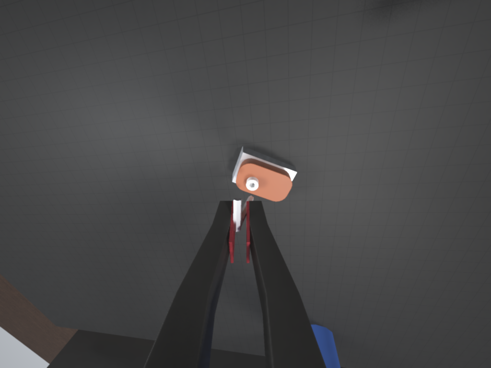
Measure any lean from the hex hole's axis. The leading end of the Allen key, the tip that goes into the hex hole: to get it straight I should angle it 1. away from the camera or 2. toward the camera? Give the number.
2
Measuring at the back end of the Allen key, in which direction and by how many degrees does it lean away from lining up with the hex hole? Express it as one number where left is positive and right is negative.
+8°
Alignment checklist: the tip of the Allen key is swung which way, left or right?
right
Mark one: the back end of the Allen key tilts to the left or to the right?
left
